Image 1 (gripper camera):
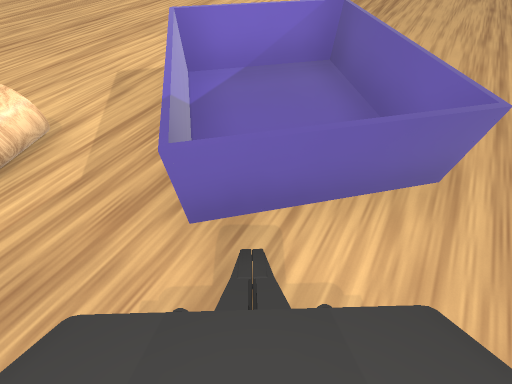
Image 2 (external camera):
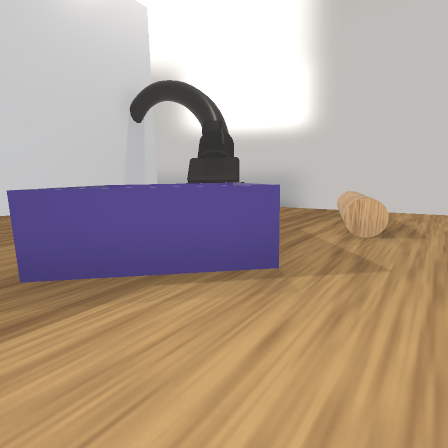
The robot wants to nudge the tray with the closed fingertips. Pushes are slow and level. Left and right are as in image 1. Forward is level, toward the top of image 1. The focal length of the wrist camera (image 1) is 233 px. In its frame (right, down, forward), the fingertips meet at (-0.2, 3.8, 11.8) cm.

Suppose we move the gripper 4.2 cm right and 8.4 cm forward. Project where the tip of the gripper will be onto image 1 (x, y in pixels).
(310, 153)

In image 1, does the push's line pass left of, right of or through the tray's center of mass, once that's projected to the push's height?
Right of it

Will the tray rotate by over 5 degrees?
Yes

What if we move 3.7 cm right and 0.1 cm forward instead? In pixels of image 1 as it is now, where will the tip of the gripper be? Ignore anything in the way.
(324, 265)

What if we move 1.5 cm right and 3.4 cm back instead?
(287, 344)
